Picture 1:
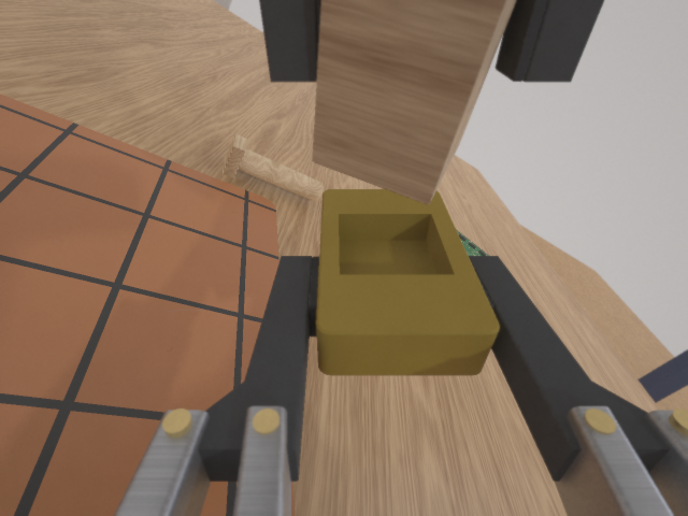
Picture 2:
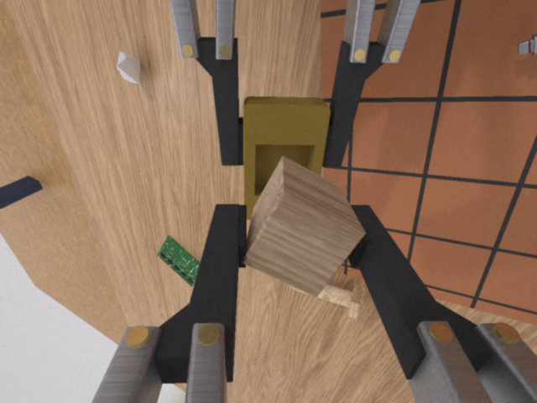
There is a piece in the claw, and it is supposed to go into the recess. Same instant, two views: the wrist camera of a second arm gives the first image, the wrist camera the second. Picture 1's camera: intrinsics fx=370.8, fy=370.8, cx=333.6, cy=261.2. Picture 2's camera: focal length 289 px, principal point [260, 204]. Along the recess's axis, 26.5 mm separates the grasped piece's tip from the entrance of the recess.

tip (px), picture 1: [389, 154]
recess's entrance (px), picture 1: [390, 240]
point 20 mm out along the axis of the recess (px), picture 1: [397, 177]
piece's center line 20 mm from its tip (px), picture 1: [410, 69]
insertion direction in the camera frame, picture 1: [0.00, 0.78, 0.63]
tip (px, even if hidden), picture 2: [294, 196]
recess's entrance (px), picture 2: [283, 171]
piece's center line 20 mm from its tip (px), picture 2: [297, 215]
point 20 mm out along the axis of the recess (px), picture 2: [287, 190]
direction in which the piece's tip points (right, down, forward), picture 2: [0.06, -0.39, 0.92]
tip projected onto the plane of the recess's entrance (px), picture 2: [288, 170]
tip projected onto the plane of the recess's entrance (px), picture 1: [381, 242]
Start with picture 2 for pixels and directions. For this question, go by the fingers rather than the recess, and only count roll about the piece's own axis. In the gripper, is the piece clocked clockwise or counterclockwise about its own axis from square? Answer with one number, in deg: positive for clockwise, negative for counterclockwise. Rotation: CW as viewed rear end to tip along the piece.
26
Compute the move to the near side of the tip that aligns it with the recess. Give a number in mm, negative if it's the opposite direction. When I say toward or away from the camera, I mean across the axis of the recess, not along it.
0.0
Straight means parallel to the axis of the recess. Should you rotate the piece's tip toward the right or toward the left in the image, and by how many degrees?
Toward the left, 3°
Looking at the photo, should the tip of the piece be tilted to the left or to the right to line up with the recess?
To the left.
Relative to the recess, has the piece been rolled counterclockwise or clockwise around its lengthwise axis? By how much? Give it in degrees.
clockwise, 26°
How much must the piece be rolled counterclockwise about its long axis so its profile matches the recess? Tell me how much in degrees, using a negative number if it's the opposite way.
26
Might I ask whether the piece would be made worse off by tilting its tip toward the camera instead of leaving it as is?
No
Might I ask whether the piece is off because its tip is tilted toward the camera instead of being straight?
No
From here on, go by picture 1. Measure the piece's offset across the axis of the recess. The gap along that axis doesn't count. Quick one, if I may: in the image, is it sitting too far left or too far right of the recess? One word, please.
left
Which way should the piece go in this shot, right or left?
It should go right.
